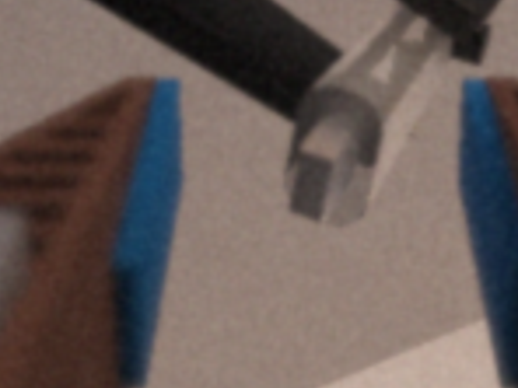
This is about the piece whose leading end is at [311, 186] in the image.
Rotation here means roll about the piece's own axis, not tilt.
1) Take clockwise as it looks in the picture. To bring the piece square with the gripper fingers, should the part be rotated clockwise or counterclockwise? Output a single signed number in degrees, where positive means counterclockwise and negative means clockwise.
-20

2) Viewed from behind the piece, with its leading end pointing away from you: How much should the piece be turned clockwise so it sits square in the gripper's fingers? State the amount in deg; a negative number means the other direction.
-20

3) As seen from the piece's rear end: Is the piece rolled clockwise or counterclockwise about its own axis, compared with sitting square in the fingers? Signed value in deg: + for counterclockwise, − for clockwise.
-20

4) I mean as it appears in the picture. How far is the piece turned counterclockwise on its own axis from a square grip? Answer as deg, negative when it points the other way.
20
